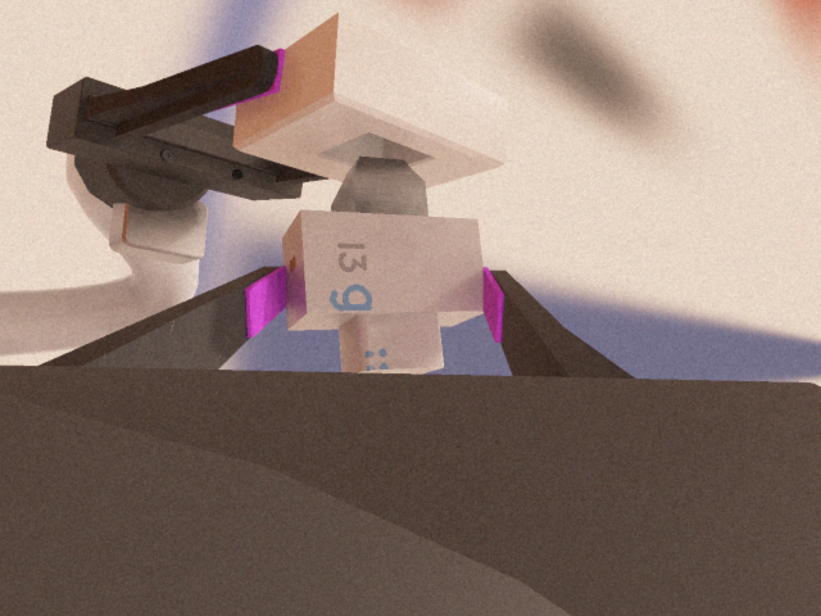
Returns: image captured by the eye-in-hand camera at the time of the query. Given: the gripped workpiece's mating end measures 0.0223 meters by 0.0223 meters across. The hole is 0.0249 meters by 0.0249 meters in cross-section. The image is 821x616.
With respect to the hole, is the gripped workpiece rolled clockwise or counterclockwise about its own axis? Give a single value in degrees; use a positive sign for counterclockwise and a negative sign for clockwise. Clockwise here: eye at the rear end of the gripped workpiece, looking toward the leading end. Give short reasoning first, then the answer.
Across its leading end, its midline runs from [352, 165] to [395, 169]
Matched to the hole, that would run from [356, 162] to [391, 172]
So it's rolled about 19° counterclockwise
Answer: 19
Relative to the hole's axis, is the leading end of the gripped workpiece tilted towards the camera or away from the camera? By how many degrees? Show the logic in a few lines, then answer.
If it were straight, the gripped workpiece would be seen about 71° from end-on
It's seen about 66° from end-on
Its rear end leans 71 - 66 = 5° towards the camera, so its leading end points away from the camera
Answer: Away, 5°
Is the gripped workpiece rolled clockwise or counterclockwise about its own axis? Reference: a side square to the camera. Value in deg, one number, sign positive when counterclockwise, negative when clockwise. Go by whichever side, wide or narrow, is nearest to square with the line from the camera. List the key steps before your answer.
Across its leading end, its midline runs from [352, 165] to [395, 169]
Square to the camera, that would run from [351, 169] to [396, 165]
So it's rolled about 22° clockwise
Answer: -22
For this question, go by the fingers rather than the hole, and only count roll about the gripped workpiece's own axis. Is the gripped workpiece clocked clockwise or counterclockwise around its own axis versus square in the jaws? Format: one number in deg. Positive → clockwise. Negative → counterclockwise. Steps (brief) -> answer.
Across its leading end, its midline runs from [352, 165] to [395, 169]
Square in the fingers, that would run from [351, 169] to [396, 165]
So it's rolled about 24° clockwise
Answer: 24
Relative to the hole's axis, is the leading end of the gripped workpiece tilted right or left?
Left
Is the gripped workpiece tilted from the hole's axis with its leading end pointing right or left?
Left
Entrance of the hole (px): [376, 156]
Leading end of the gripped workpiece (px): [374, 167]
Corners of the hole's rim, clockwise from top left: [319, 155], [369, 133], [433, 158], [381, 175]
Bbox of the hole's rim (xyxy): [319, 133, 433, 175]
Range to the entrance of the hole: 19.7 cm
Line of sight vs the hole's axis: 70°
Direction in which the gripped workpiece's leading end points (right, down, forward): [-0.09, -0.98, 0.19]
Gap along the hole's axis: 3.4 mm
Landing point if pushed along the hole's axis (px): [374, 156]
